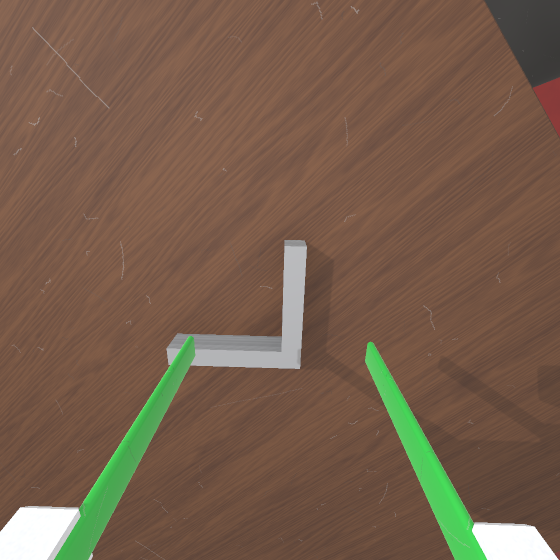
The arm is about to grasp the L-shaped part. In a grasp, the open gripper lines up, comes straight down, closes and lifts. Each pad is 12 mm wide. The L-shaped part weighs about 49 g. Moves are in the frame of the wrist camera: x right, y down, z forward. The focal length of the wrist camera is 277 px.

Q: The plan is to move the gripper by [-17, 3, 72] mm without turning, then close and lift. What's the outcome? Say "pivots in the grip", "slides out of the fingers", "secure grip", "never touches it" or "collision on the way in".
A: secure grip

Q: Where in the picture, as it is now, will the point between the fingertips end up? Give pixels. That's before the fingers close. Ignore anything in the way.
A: [258, 329]

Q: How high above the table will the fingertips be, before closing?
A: 10 mm
